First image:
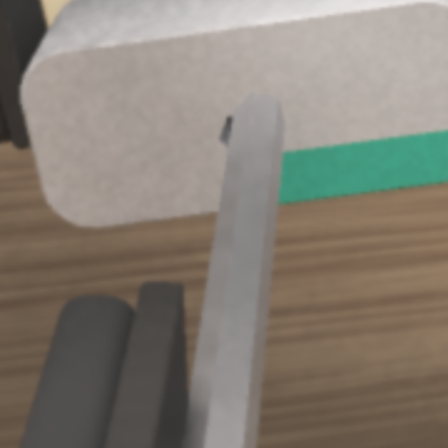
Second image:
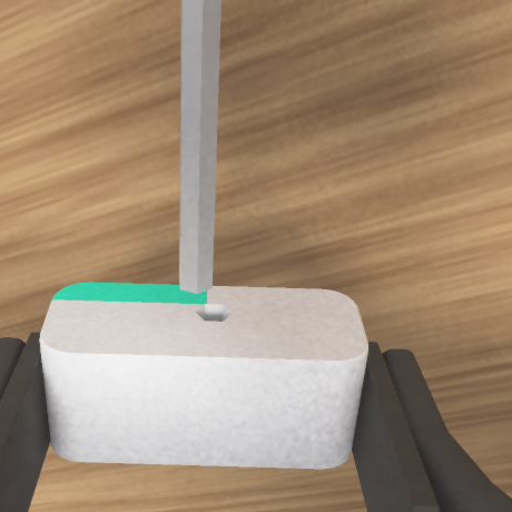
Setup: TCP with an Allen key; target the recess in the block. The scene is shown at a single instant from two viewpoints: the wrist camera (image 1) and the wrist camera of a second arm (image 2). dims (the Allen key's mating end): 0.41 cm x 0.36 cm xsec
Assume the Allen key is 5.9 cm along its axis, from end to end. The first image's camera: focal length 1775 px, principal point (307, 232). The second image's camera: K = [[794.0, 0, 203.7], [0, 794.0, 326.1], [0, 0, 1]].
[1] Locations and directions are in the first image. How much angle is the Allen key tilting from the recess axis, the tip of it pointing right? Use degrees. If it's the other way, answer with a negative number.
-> -1
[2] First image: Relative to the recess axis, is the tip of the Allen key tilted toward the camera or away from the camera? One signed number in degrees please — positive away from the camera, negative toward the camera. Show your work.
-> If it were straight, the Allen key would be seen about 21° from end-on
It's seen about 23° from end-on
Its rear end leans 23 - 21 = 2° away from the camera, so its tip points toward the camera
Answer: -2
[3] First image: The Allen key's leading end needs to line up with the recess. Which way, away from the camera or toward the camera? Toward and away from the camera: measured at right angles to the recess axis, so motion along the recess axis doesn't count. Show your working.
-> The first image: tip at (259, 114), recess at (244, 135)
The second image: tip at (195, 286), recess at (213, 312)
Let g be the gap along the axis, d the offset away from the first image's camera, and s the offset to the right in the first image
s ≈ 0.9 mm
In the first image it looks -1.8 mm out along the axis: 0.37 g + 0.93 d - 0.01 s = -1.8
In the second image it looks 2.9 mm out along the axis: 0.85 g + 0.51 d + 0.17 s = 2.9
Solving: g = 5.8 mm, d = -4.2 mm
Answer: away
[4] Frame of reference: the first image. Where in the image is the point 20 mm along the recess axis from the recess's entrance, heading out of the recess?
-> (226, 235)
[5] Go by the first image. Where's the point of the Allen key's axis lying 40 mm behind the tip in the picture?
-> (227, 381)
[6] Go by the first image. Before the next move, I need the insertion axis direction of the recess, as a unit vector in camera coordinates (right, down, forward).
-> [0.03, -0.41, 0.91]
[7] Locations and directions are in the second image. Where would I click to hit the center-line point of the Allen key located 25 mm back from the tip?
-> (199, 56)
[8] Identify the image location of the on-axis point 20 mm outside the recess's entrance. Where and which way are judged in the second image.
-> (219, 154)
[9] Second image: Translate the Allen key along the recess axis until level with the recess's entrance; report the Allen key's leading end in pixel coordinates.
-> (194, 329)
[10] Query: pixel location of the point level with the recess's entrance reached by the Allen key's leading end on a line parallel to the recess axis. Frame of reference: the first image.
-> (264, 89)
